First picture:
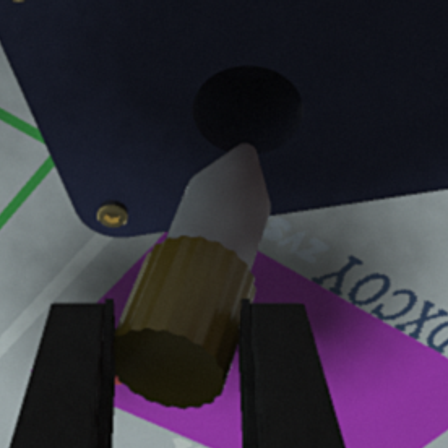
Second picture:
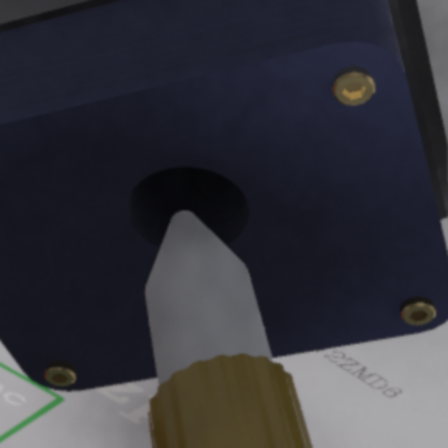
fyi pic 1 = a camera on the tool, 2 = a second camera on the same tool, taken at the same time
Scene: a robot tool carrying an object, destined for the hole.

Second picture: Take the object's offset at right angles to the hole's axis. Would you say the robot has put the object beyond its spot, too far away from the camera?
No
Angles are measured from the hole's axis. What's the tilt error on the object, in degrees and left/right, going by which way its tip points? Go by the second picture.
12° left
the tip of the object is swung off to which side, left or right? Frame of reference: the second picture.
left
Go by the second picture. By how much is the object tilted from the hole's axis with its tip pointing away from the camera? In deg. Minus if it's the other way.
2
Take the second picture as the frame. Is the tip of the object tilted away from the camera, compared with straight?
Yes
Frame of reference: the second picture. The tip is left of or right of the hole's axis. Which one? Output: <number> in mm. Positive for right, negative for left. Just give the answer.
-0.5
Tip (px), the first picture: (246, 151)
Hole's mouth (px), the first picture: (247, 111)
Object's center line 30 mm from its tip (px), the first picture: (185, 316)
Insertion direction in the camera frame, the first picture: [0.07, -0.78, 0.62]
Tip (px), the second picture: (183, 219)
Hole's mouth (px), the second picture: (188, 211)
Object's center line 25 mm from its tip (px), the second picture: (224, 414)
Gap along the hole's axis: 4.3 mm
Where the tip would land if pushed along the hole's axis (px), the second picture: (185, 192)
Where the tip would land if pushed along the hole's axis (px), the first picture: (247, 130)
